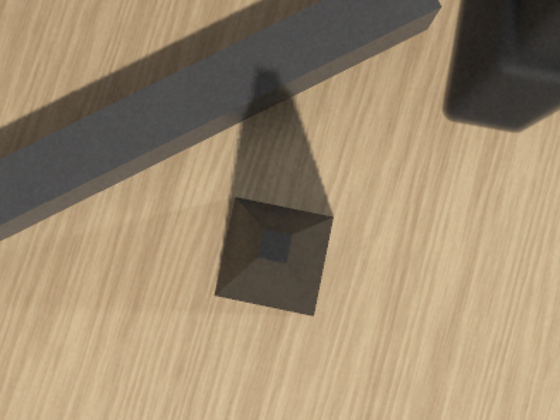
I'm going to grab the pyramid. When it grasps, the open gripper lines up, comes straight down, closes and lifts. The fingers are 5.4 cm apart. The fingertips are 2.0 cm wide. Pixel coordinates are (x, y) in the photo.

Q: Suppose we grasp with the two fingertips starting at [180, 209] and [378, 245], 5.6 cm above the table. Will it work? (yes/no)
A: yes
